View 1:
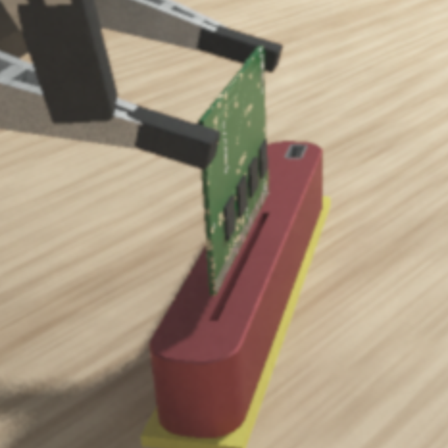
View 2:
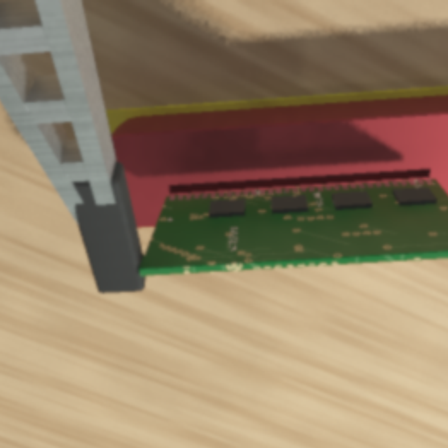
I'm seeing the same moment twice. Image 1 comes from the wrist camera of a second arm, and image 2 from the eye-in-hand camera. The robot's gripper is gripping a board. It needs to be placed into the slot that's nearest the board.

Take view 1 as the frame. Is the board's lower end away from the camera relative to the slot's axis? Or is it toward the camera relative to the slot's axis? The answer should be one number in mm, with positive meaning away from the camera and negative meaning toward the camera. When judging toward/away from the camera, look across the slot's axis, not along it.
0
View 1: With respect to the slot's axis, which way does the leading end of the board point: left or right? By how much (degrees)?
0°
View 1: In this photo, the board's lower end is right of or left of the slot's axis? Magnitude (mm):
0 mm
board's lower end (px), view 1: [242, 238]
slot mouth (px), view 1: [242, 260]
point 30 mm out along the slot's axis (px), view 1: [237, 164]
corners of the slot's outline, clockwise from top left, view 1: [262, 212], [269, 213], [218, 320], [209, 319]
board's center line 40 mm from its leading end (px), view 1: [235, 104]
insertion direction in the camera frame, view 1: [0.03, 0.87, 0.49]
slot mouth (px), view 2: [298, 181]
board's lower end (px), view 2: [299, 190]
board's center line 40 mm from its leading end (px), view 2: [310, 249]
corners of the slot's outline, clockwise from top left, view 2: [170, 184], [428, 168], [428, 177], [171, 194]
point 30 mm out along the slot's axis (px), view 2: [304, 219]
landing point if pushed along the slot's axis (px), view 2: [298, 182]
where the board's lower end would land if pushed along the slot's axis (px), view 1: [243, 260]
